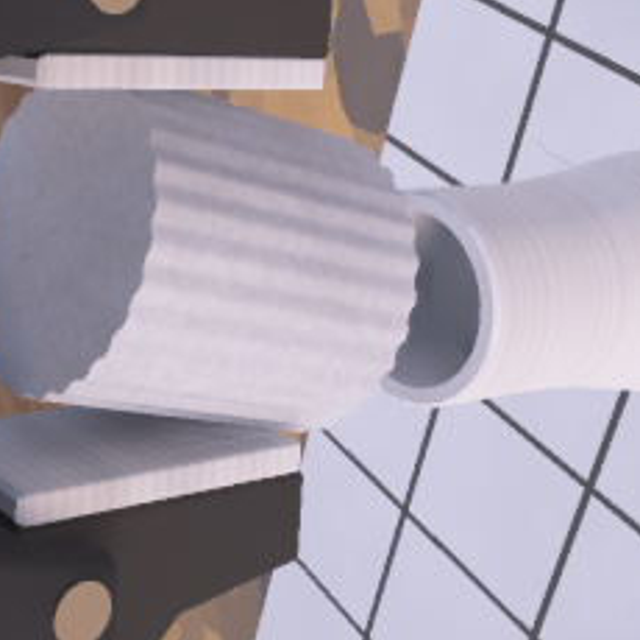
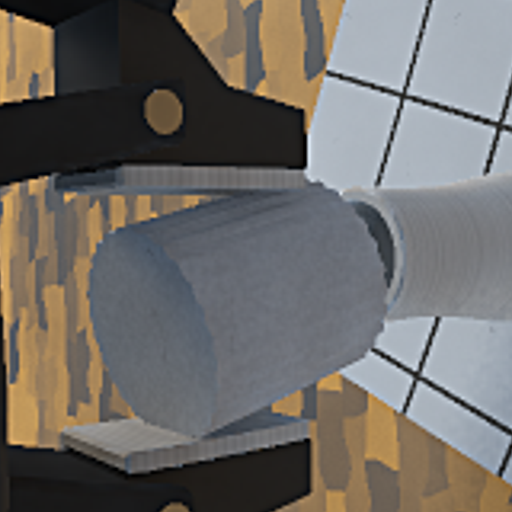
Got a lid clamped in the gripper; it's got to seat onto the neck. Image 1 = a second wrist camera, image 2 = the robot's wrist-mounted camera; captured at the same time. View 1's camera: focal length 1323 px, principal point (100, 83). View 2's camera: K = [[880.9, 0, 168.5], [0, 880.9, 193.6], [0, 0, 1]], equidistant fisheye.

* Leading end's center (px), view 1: (304, 279)
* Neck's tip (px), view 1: (410, 297)
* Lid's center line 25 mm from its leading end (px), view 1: (63, 228)
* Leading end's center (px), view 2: (313, 273)
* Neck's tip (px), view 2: (353, 256)
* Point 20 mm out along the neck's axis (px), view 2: (239, 262)
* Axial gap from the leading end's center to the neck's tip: 10 mm
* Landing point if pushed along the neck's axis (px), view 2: (368, 269)
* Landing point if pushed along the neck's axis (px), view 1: (388, 271)

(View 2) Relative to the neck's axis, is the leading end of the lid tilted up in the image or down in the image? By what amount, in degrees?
Up, 13 deg

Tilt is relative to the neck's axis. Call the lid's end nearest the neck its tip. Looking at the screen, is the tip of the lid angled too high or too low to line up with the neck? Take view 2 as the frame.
Too high

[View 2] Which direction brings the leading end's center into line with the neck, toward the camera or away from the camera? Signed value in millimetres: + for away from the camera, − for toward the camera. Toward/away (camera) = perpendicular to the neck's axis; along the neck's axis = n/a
3
